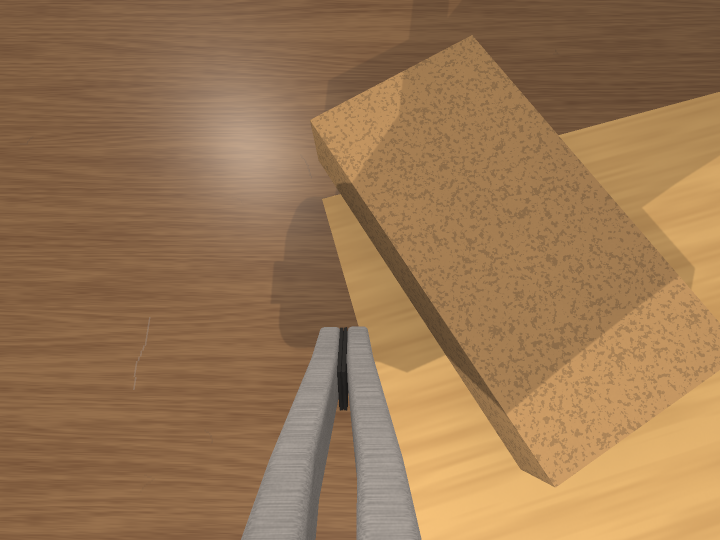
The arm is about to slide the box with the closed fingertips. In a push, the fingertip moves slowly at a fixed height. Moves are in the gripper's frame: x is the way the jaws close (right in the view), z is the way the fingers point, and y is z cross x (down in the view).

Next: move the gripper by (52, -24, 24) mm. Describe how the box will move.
It slides along with almost no turn.
